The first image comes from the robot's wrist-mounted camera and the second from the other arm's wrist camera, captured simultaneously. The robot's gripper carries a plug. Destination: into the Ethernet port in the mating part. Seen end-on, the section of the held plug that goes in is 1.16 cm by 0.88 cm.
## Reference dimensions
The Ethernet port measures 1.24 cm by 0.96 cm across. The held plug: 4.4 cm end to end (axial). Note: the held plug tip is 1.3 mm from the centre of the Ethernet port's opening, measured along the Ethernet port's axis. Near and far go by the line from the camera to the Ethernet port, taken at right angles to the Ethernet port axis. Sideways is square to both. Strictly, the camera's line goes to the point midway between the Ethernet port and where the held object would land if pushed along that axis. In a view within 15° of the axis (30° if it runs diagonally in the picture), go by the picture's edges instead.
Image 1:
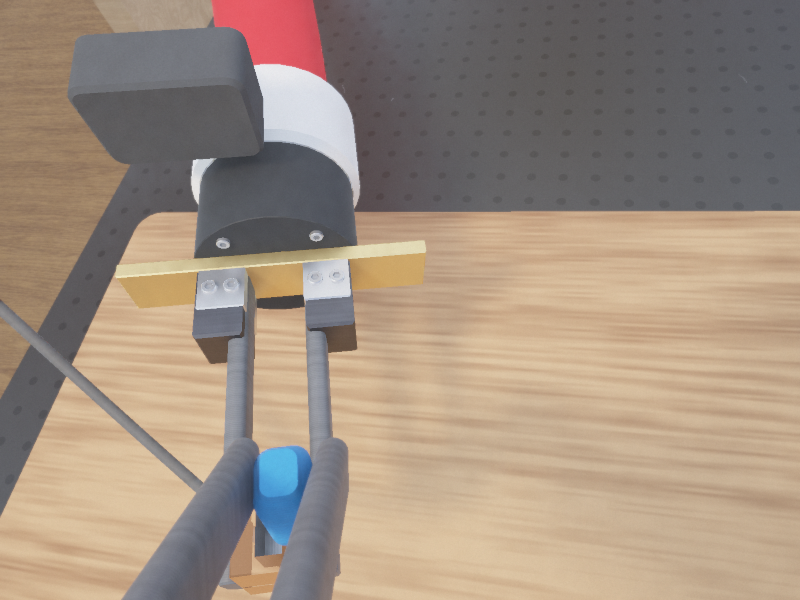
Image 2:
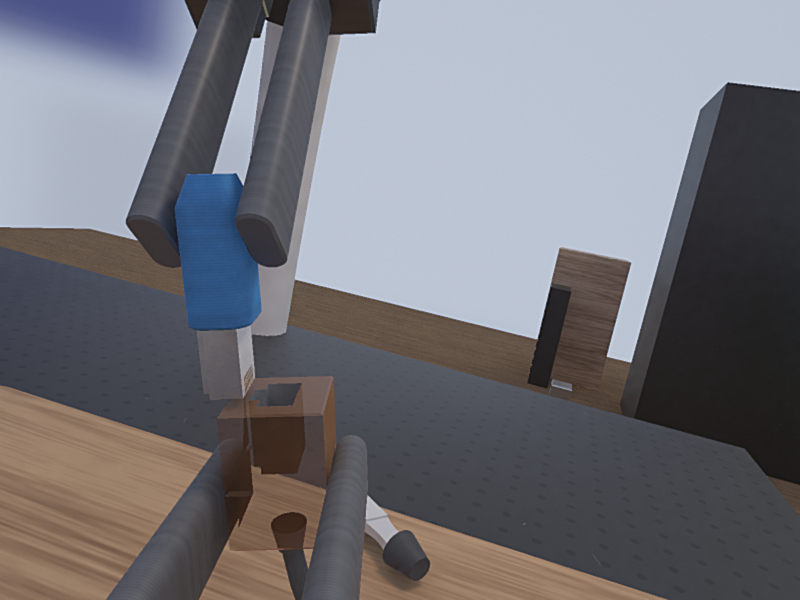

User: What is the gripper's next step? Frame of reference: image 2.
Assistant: Move the plug 9.3 mm right and 2.7 mm closer to the camera. Then push it straight in.
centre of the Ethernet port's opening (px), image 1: (268, 531)
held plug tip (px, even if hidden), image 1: (303, 527)
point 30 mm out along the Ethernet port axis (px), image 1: (246, 499)
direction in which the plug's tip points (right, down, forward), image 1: [-0.02, 0.58, 0.81]
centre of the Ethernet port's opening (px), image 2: (279, 394)
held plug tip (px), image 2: (233, 388)
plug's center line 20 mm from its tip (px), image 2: (224, 296)
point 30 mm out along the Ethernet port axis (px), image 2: (269, 252)
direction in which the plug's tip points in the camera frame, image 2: [0.03, 0.97, 0.23]
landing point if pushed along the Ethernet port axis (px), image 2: (234, 394)
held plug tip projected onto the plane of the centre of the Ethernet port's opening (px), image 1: (304, 528)
